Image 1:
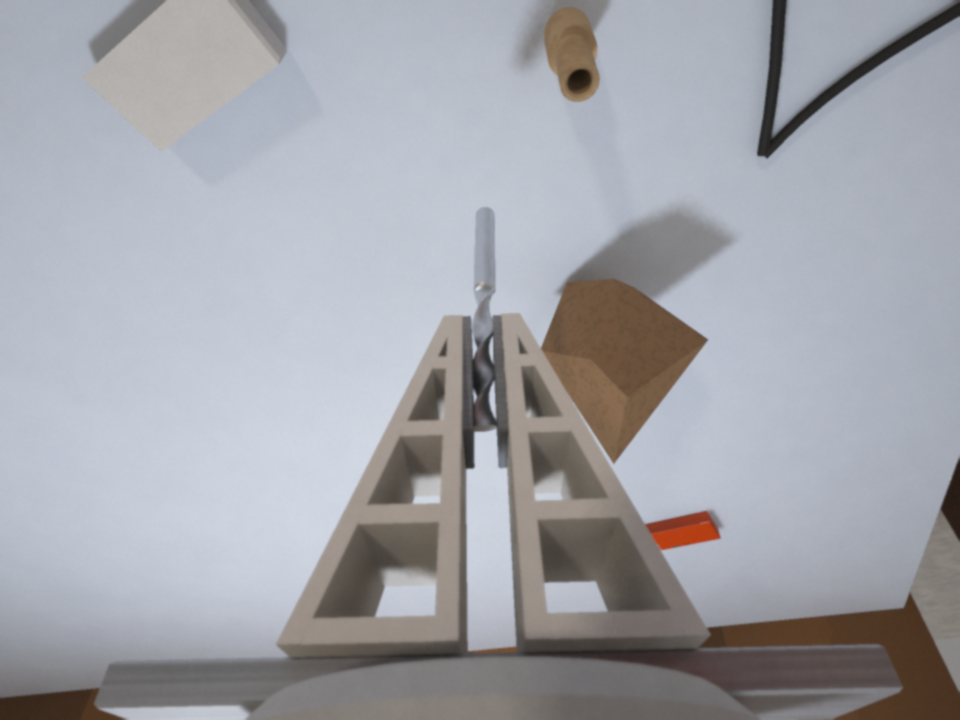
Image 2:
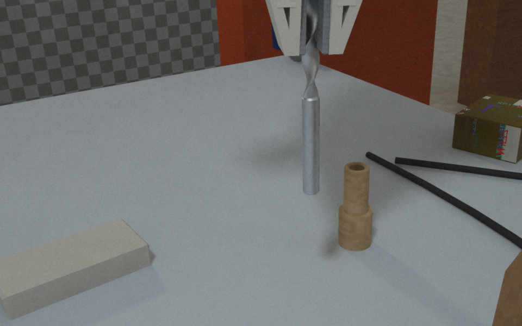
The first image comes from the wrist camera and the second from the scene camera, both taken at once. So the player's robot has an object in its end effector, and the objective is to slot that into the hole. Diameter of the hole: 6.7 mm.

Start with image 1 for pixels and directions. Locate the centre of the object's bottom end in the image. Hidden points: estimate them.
(485, 213)
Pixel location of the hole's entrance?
(579, 82)
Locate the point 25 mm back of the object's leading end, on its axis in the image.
(484, 265)
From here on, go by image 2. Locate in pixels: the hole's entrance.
(356, 166)
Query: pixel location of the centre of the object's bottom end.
(311, 192)
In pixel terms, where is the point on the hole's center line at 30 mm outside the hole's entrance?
(358, 98)
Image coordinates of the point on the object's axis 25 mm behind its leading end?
(310, 126)
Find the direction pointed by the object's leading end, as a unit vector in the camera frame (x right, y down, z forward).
[0.04, 0.91, 0.42]
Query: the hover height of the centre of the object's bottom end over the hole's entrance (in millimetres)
8
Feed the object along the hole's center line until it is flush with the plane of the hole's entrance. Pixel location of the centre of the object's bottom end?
(311, 212)
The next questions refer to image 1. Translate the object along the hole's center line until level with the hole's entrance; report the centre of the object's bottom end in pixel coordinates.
(485, 198)
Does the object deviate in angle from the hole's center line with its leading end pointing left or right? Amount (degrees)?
0°
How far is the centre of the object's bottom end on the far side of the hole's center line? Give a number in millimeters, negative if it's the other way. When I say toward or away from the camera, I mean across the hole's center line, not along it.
+32
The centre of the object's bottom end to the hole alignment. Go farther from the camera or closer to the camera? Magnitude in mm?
32 mm closer
